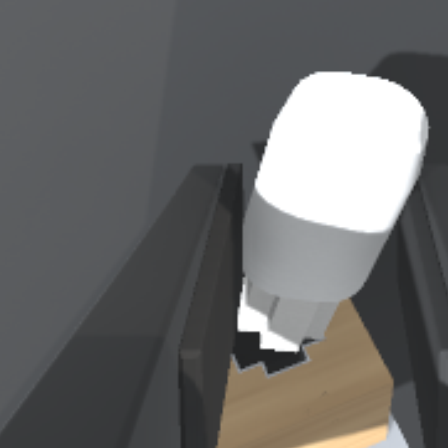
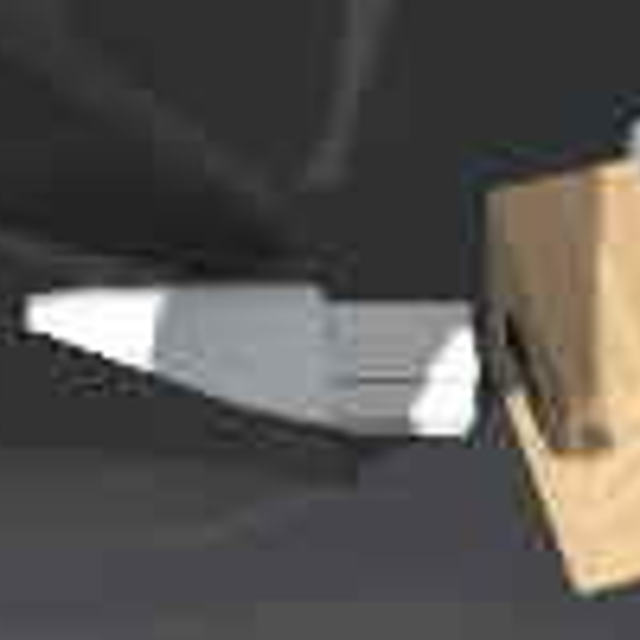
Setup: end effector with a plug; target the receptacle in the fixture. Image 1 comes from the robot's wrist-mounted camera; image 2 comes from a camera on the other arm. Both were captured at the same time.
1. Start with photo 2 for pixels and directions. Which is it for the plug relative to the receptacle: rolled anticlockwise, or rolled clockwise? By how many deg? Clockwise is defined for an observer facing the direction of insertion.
24° clockwise
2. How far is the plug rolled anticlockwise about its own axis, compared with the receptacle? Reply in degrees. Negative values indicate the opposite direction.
-24
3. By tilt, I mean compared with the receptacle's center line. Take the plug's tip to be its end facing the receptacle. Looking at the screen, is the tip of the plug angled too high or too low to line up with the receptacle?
Too low
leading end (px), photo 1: (280, 312)
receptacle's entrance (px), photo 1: (272, 332)
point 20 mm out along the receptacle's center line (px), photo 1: (270, 246)
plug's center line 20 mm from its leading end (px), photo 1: (311, 234)
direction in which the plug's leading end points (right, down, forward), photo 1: [-0.22, 0.70, 0.68]
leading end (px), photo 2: (468, 368)
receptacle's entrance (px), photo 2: (522, 368)
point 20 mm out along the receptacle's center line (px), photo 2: (331, 414)
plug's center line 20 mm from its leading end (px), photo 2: (270, 371)
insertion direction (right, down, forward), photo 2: [0.96, -0.19, 0.21]
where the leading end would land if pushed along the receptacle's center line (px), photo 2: (520, 356)
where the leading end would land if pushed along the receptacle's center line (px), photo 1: (280, 334)
